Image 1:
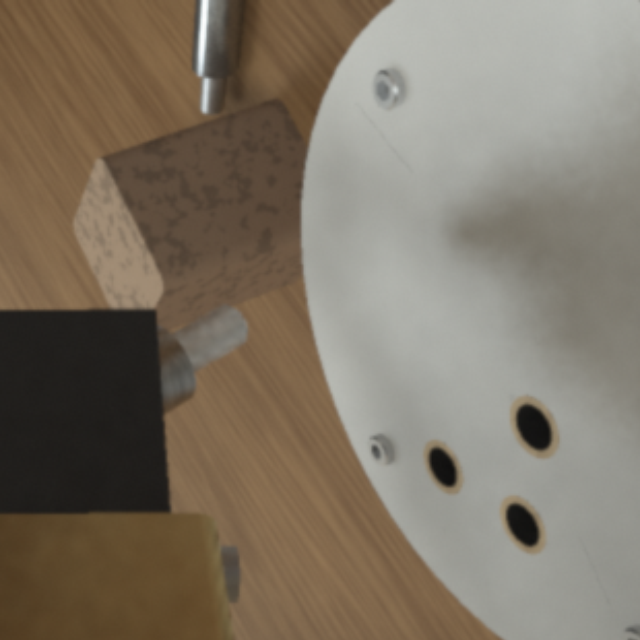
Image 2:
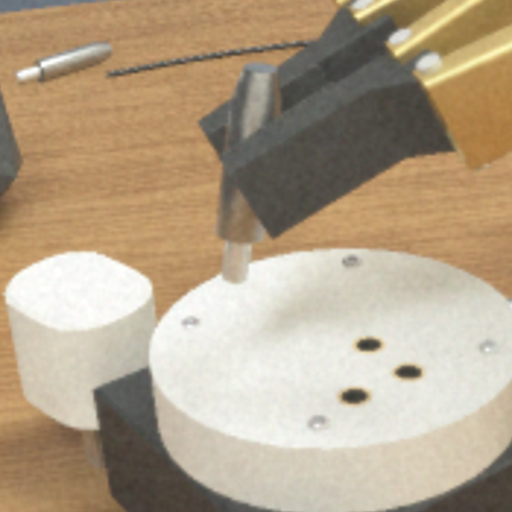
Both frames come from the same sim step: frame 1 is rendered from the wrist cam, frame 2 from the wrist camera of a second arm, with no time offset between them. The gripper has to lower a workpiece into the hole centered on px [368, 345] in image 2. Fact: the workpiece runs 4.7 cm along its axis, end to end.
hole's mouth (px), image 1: (533, 427)
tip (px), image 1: (236, 321)
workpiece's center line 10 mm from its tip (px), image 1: (173, 359)
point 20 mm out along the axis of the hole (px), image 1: (385, 490)
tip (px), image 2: (233, 281)
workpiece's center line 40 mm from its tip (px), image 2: (256, 100)
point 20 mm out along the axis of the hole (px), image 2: (365, 265)
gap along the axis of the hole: 21.7 mm
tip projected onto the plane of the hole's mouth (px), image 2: (241, 368)
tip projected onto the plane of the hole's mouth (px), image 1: (385, 265)
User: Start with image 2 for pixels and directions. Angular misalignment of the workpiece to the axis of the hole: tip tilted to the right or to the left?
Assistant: left
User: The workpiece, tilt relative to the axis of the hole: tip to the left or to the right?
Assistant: left
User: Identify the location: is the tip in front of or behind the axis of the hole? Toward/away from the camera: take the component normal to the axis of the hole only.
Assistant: in front
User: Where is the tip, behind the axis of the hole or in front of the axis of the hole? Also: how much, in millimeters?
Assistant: in front, 6.1 mm
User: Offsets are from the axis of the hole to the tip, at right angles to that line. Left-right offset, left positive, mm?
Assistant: 28.0 mm
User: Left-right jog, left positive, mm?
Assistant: -28.0 mm
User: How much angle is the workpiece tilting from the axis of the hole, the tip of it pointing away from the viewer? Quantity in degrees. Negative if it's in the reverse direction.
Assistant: -3
